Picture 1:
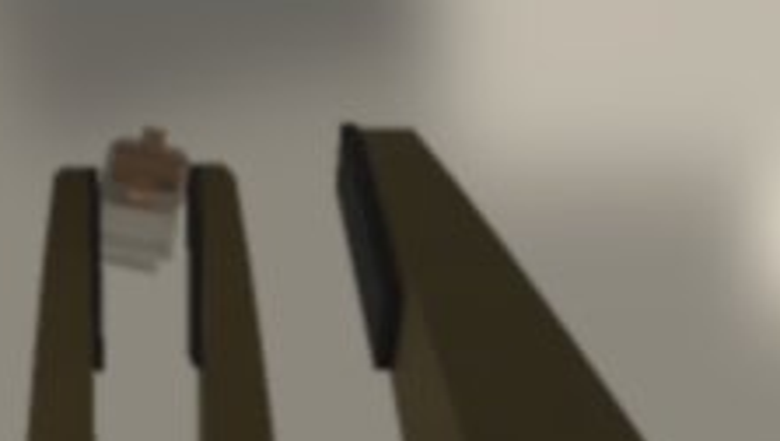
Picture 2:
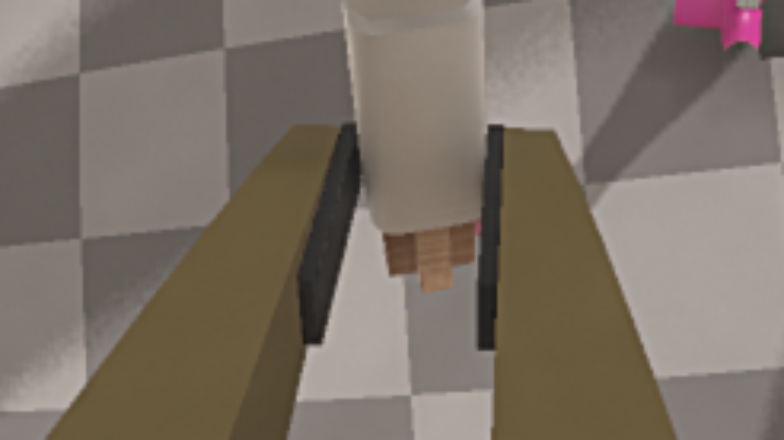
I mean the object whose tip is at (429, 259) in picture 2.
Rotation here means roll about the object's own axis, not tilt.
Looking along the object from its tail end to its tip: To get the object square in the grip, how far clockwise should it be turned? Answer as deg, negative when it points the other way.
14
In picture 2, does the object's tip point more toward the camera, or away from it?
Away
